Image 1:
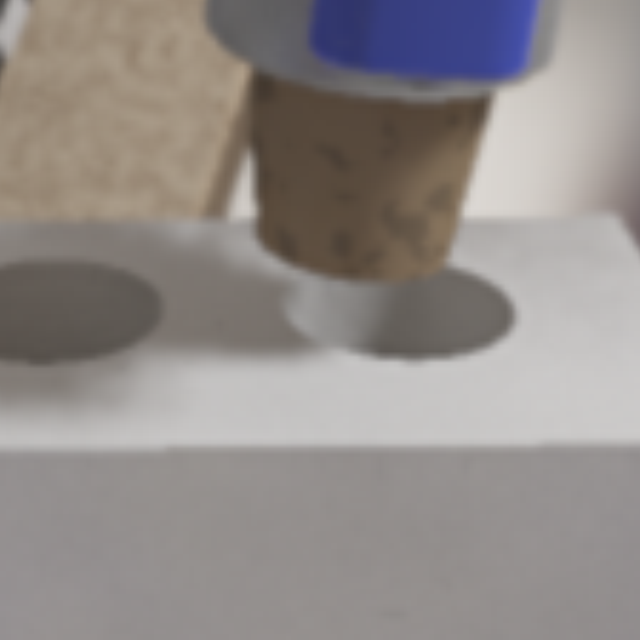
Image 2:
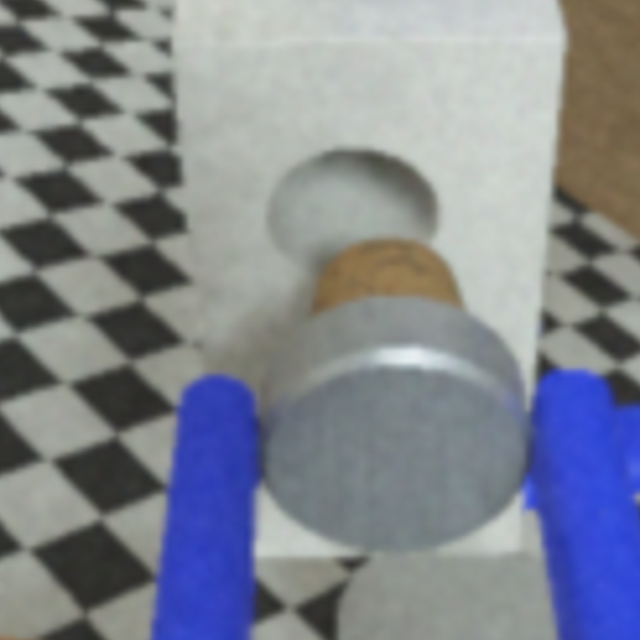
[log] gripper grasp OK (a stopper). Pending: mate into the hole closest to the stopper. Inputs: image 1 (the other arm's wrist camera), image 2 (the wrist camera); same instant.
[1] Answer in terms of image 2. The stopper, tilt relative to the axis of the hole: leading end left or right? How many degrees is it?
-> 0°
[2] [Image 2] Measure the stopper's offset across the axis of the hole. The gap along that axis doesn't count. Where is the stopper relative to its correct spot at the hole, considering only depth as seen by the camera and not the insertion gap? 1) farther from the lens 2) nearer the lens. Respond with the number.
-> 1
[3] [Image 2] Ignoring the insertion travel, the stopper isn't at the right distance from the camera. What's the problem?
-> It's too far from the camera.
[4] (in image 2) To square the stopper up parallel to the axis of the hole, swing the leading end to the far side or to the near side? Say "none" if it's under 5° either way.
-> none
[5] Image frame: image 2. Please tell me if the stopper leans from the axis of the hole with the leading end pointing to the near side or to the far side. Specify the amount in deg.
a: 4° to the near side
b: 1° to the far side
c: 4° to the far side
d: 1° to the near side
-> c
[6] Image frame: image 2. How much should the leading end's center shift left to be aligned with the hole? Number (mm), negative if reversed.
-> +3.4
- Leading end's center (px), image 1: (351, 240)
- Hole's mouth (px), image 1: (398, 305)
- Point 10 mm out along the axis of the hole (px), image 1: (405, 197)
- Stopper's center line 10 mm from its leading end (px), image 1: (365, 125)
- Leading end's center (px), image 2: (387, 294)
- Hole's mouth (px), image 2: (353, 218)
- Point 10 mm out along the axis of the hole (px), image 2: (355, 275)
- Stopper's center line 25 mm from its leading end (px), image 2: (395, 451)
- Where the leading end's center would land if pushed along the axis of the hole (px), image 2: (384, 250)
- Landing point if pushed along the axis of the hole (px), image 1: (347, 325)
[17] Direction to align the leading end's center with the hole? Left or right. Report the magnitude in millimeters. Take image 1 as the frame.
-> Right, 4.1 mm
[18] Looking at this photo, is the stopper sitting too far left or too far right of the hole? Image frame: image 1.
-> It's sitting too far left.
